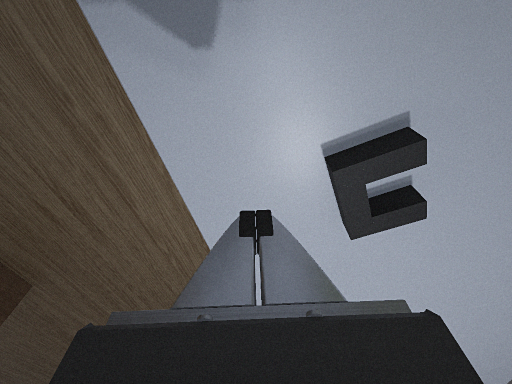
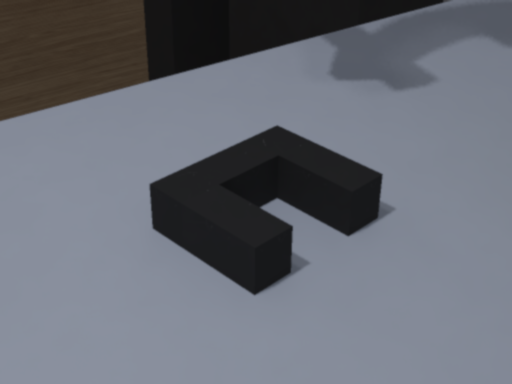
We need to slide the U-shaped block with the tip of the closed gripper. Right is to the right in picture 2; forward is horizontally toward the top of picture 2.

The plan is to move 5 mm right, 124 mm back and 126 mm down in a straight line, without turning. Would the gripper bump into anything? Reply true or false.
true
